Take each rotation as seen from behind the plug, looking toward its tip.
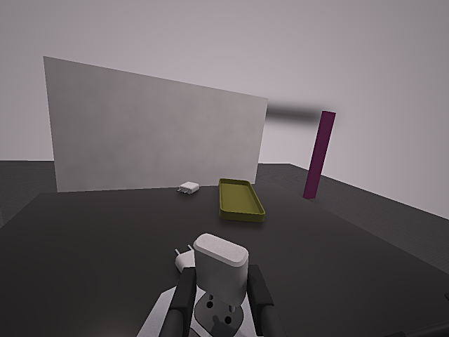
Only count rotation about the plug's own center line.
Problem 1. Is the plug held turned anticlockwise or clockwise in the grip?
clockwise
